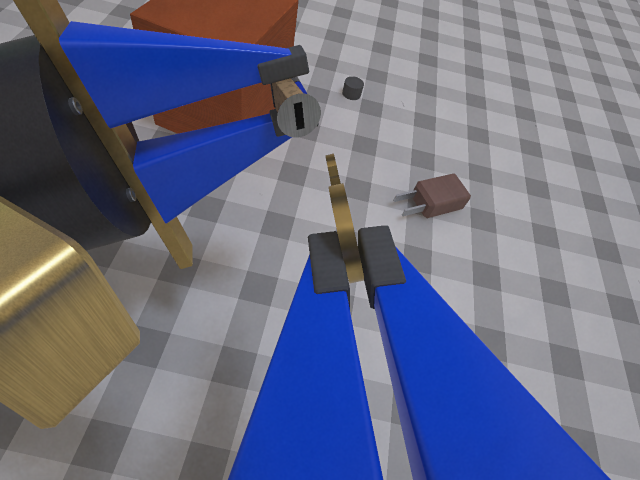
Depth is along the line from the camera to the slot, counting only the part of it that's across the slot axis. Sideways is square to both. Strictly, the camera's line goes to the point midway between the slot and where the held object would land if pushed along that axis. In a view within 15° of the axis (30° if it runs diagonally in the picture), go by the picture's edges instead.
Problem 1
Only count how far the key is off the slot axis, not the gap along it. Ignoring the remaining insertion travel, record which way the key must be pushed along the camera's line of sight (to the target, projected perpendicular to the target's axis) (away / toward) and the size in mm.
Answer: Toward, 1.3 mm
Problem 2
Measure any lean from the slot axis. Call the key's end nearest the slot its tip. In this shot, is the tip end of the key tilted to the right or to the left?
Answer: It's tilted to the right.
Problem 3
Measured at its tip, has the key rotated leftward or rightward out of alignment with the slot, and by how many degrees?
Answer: Rightward, 14°
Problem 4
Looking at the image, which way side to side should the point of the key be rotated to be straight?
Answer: Left
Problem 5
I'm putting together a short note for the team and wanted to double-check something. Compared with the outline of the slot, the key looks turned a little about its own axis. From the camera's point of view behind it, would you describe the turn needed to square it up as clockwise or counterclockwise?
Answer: Clockwise
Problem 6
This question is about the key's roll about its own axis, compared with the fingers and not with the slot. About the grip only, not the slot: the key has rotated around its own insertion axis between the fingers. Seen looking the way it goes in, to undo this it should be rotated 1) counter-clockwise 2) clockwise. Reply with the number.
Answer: 2
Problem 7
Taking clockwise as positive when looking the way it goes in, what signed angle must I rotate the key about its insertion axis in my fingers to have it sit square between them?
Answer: 8°
